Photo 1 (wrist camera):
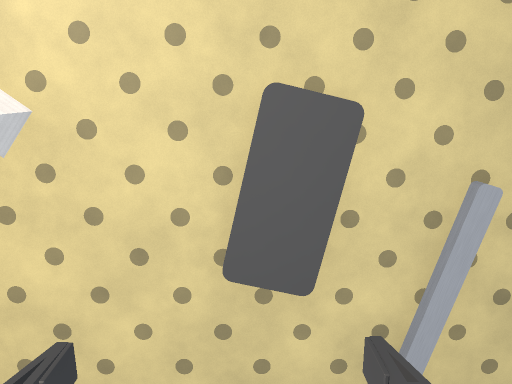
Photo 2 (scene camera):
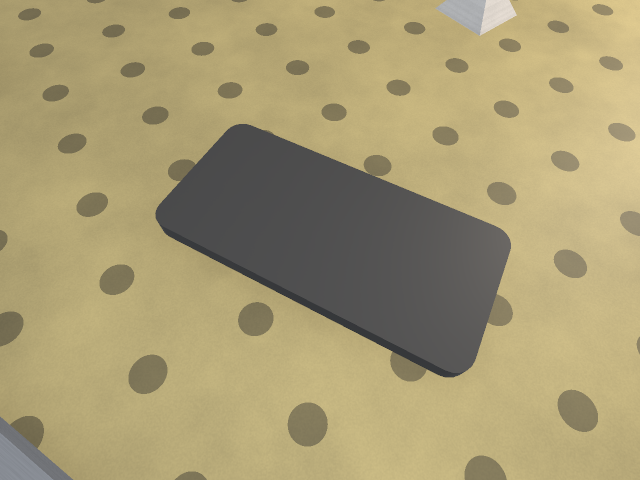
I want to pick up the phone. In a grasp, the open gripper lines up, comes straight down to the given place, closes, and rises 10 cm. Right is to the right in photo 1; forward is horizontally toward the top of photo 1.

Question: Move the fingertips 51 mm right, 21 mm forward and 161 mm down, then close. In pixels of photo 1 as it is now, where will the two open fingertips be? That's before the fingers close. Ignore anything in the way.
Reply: [234, 195] and [366, 194]

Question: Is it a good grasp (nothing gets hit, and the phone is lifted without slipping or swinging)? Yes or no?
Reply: Yes

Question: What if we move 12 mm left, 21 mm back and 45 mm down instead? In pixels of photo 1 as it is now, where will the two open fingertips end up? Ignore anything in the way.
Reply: [97, 337] and [307, 333]
